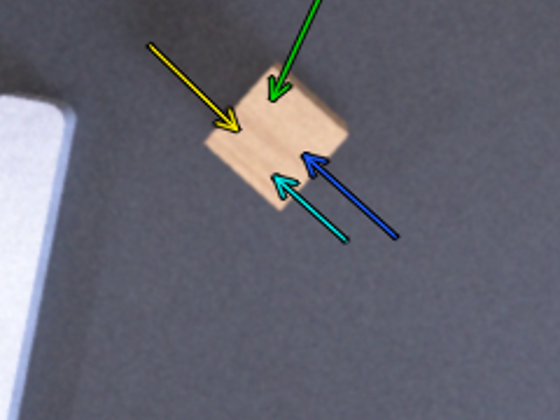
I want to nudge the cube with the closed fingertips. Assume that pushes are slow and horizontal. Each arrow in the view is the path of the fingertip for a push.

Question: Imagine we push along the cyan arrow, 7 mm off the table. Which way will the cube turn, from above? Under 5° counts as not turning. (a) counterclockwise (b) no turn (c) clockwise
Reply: c
